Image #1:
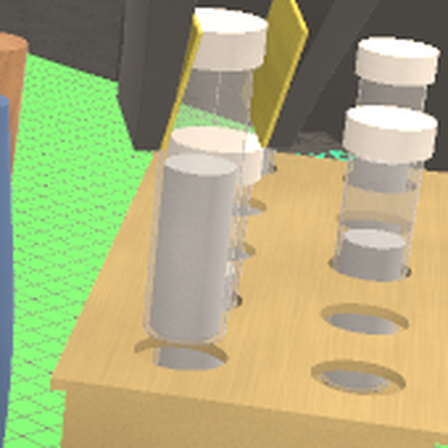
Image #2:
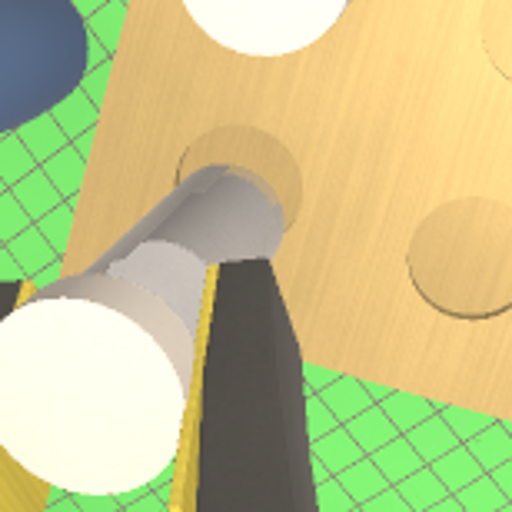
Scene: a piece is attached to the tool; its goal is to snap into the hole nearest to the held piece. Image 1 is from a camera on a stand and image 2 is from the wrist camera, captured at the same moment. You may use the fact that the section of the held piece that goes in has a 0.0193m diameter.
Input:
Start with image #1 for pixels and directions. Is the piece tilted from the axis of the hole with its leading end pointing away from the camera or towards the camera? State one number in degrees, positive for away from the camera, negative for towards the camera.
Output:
0
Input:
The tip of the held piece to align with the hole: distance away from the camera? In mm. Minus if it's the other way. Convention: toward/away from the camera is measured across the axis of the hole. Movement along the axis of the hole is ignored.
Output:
4
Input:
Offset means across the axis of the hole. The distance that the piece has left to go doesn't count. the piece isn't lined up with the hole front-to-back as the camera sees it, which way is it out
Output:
forward, toward the camera
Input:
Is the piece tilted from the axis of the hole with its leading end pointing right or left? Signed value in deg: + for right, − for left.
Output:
1
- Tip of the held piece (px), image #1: (183, 333)
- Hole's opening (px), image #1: (180, 353)
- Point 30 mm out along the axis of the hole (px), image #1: (194, 231)
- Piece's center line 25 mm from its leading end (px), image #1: (193, 230)
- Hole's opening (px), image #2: (238, 188)
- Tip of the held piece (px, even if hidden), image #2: (227, 219)
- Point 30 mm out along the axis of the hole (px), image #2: (199, 237)
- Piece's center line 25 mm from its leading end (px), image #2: (190, 264)
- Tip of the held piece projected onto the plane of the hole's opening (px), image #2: (235, 209)
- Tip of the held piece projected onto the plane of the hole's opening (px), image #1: (180, 358)
